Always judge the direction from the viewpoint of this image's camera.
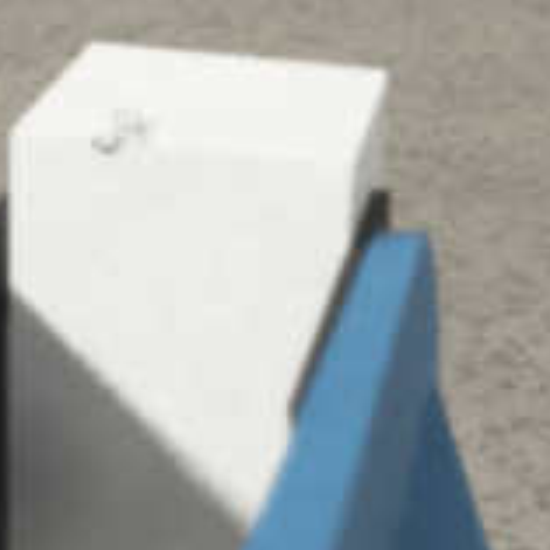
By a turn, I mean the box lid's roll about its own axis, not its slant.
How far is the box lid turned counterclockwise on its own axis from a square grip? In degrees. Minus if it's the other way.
-5
